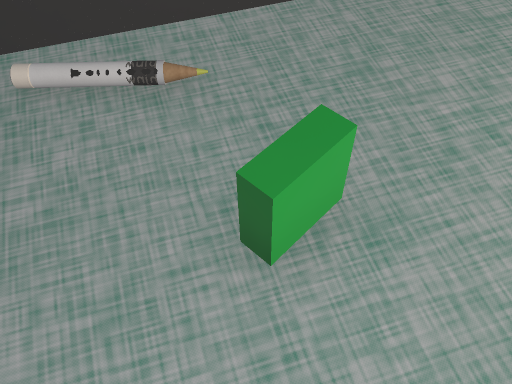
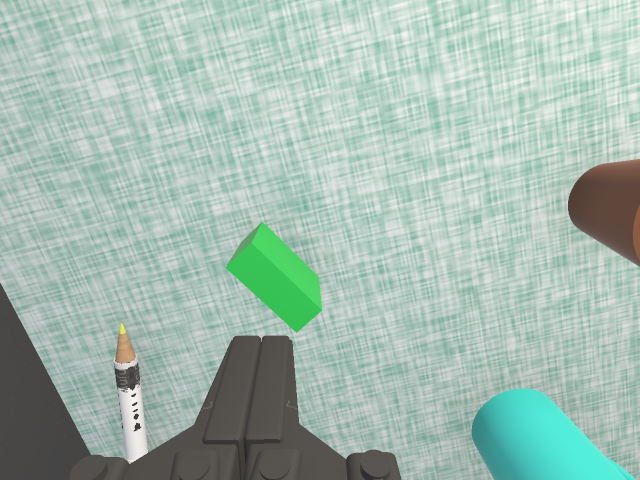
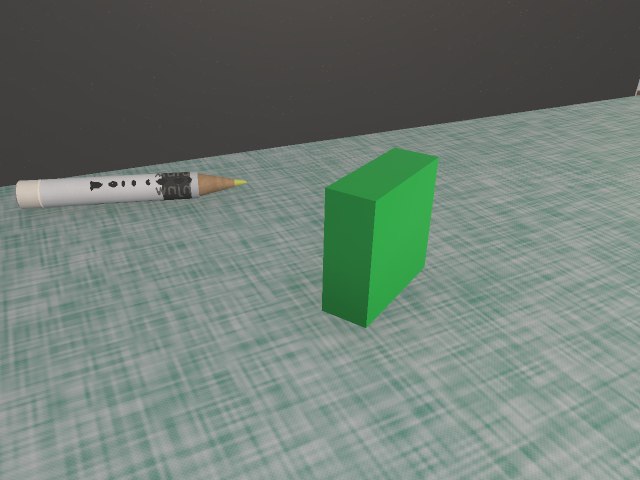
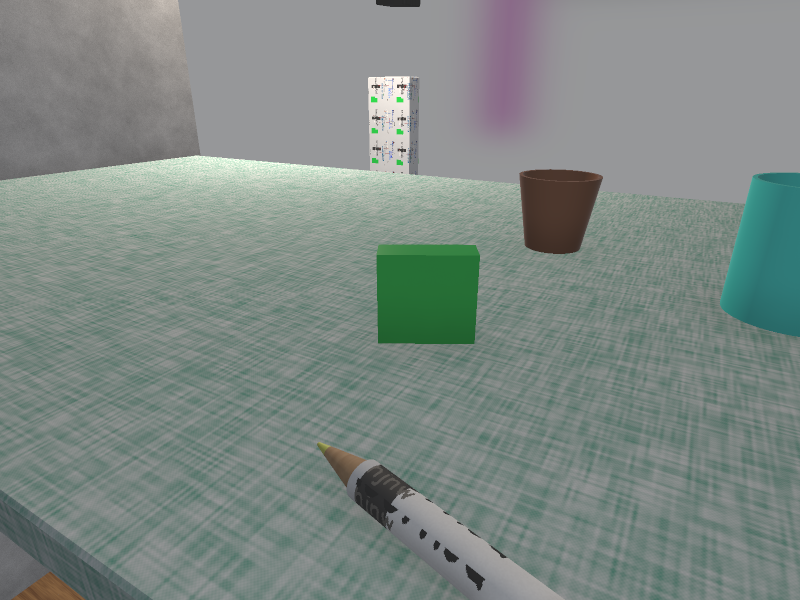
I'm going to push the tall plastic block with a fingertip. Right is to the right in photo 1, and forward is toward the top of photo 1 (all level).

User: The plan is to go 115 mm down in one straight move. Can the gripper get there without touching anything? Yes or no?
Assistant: Yes
